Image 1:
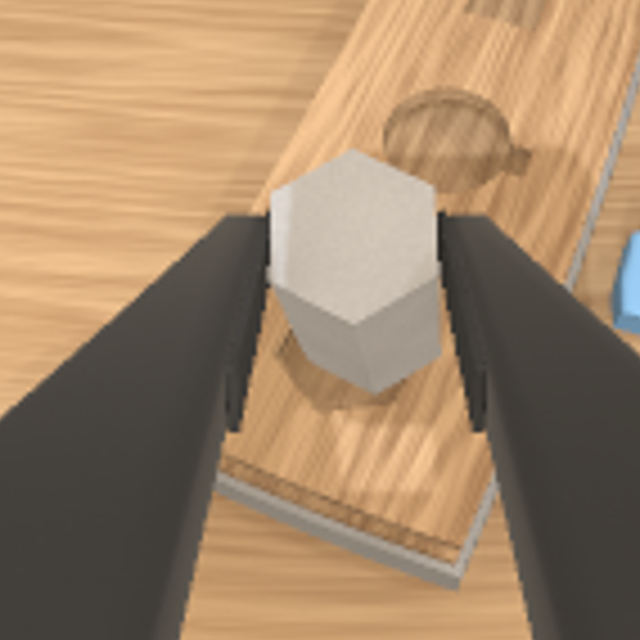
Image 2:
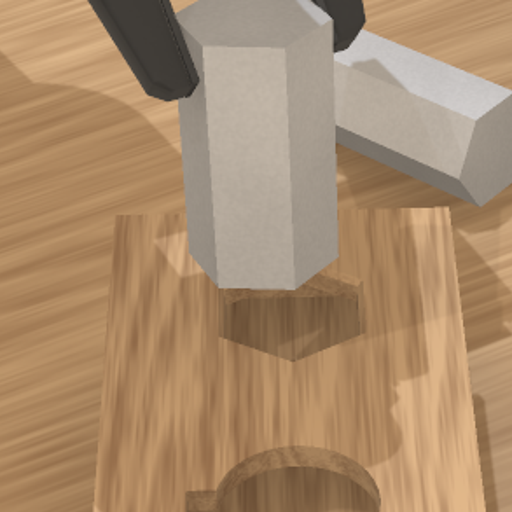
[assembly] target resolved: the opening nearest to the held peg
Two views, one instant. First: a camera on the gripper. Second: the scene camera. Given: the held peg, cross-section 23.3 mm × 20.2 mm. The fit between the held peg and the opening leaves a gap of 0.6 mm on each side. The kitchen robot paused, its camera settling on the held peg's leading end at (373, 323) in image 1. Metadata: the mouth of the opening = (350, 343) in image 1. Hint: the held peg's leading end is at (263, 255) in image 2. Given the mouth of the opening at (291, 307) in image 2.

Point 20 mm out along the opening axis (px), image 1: (345, 294)
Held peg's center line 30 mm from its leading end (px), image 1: (358, 259)
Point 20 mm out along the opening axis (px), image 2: (288, 205)
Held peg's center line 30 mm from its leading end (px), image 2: (254, 77)
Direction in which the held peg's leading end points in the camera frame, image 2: [0.00, 0.81, 0.59]
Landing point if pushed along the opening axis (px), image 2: (266, 310)
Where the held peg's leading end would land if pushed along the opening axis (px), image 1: (375, 349)
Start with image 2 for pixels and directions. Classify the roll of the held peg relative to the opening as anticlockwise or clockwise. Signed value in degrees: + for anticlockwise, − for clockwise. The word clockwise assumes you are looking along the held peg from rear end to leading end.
24
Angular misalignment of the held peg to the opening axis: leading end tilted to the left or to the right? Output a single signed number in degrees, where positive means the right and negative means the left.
0
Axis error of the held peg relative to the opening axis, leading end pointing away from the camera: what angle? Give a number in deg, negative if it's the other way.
-7
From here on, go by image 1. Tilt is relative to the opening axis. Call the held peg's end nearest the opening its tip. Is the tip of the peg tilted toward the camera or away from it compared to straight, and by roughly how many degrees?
Away from the camera, 7°
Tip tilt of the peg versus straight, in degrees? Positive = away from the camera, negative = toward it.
+7°
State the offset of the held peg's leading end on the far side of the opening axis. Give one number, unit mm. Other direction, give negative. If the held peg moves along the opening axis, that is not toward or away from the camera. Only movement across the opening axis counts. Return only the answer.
-1
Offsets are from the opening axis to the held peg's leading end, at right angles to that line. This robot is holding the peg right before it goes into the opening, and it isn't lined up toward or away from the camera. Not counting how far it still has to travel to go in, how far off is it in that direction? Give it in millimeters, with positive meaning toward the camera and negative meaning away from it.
+1 mm
